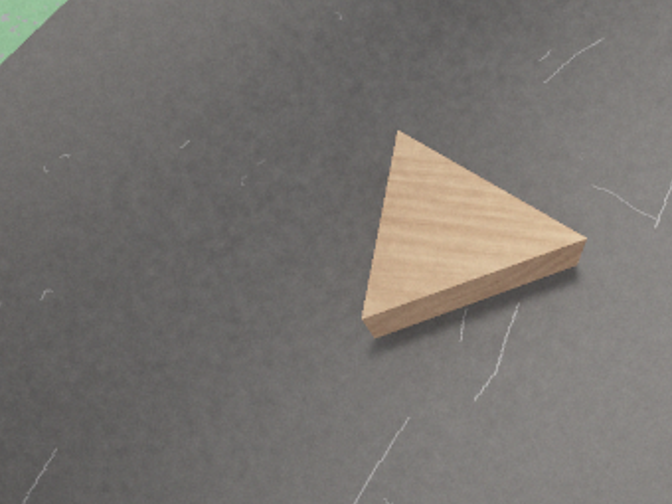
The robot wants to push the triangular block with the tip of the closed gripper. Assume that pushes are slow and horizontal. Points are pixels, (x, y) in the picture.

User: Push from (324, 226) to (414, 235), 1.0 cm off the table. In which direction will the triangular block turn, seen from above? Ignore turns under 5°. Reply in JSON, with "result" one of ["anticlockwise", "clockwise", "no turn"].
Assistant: {"result": "no turn"}

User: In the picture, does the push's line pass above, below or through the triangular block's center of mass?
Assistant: Through it

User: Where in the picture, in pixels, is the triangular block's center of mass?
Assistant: (450, 239)
